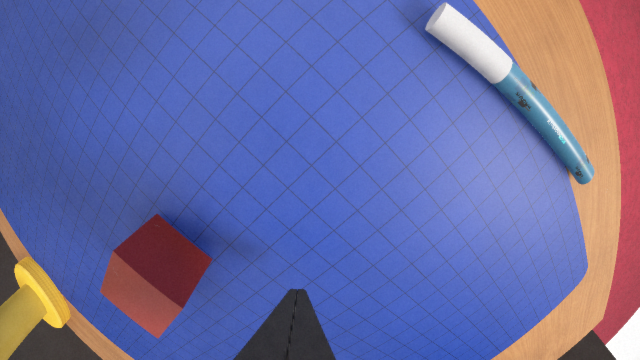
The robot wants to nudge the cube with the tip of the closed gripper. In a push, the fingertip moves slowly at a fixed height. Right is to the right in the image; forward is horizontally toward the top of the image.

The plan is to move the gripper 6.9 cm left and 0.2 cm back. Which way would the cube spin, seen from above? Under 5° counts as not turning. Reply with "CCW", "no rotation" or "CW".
no rotation

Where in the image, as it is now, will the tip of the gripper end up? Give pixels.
[169, 282]

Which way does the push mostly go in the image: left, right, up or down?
left

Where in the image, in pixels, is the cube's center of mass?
[154, 276]
